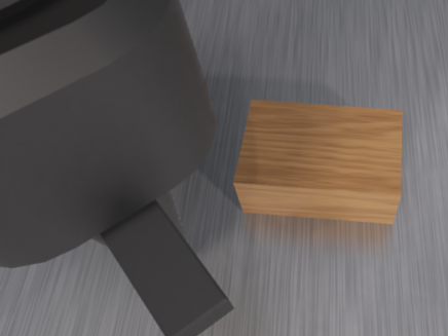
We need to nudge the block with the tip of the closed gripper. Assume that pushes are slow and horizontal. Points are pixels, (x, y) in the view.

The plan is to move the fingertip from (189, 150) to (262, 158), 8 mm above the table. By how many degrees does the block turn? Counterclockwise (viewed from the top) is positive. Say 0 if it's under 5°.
0
